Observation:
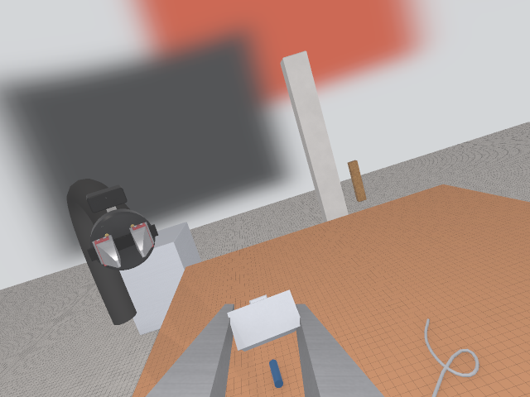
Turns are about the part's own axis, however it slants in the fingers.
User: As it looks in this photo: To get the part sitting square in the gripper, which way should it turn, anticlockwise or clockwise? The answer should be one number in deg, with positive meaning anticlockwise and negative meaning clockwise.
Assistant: -19.7
